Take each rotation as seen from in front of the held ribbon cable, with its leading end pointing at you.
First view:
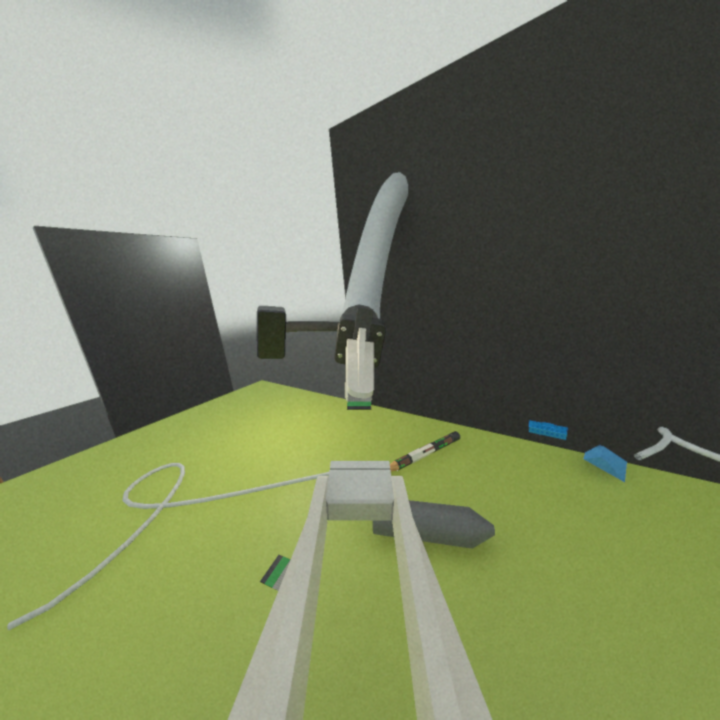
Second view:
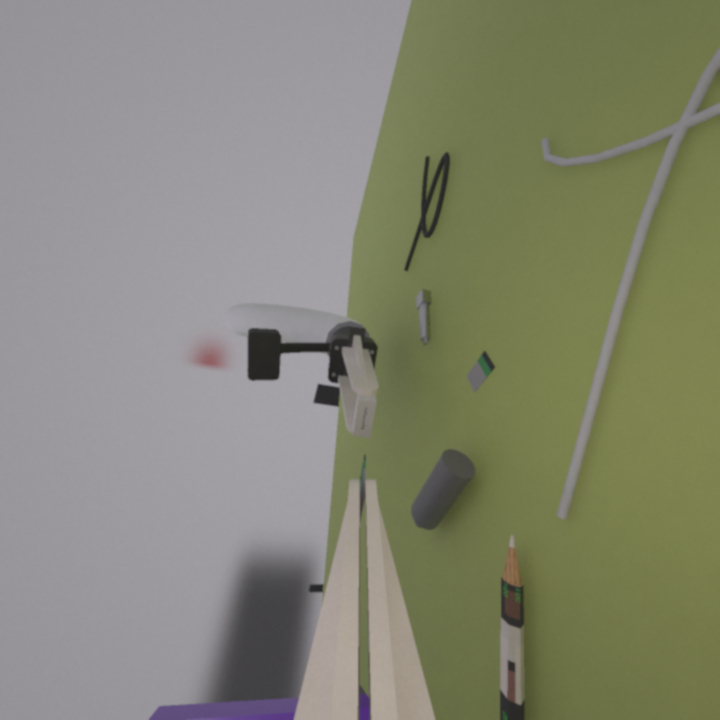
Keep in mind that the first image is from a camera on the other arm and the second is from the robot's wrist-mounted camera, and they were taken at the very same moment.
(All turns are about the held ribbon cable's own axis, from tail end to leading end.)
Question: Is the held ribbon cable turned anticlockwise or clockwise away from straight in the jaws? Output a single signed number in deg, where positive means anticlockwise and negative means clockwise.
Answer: 9
